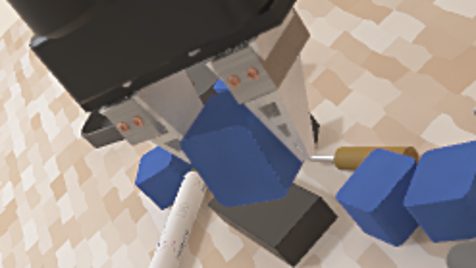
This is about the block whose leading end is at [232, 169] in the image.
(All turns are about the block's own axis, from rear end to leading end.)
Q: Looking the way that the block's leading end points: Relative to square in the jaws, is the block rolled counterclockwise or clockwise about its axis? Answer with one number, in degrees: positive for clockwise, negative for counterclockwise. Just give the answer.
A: -5
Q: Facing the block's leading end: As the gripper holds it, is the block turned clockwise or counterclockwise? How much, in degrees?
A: 5° clockwise
